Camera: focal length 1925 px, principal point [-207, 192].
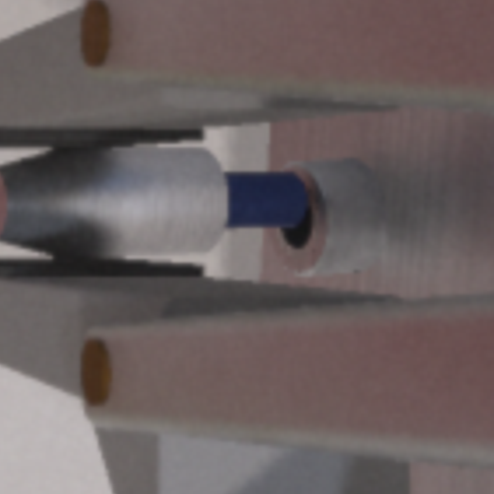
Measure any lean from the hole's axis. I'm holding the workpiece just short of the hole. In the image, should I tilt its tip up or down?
Up
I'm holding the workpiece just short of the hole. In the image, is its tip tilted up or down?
Down
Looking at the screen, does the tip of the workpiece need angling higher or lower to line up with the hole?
Higher
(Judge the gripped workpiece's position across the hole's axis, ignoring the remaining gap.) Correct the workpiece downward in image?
Yes
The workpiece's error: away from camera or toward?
Toward the camera.
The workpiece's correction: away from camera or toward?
Away from the camera.
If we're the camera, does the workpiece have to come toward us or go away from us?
away from us
